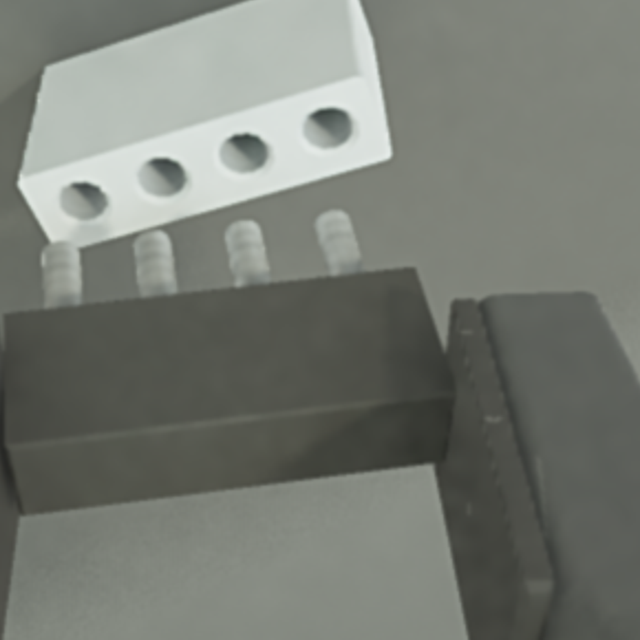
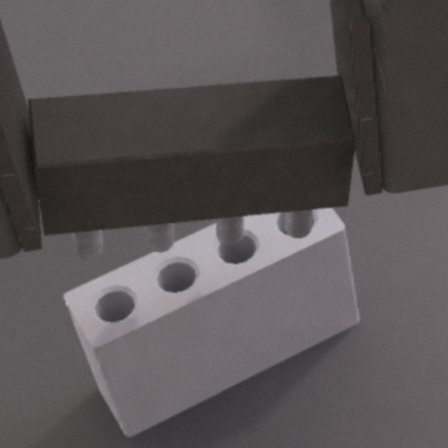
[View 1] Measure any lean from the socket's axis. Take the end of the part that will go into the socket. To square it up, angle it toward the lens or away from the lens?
Away from the lens
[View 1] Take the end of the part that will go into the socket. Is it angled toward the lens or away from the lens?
Toward the lens
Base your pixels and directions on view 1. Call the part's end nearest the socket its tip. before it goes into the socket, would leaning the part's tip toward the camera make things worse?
yes
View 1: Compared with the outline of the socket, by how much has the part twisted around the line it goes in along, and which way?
Clockwise, 19°.
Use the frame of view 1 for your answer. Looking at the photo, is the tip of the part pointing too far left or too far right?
It's pointing too far left.
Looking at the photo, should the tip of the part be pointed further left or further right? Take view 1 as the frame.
It should be pointed further right.
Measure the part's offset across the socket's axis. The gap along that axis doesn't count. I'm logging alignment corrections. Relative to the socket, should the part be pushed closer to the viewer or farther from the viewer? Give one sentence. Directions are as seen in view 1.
It should be pushed closer to the viewer.
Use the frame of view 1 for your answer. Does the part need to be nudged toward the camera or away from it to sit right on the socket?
Toward it
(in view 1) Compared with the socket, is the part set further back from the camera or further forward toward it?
Further back
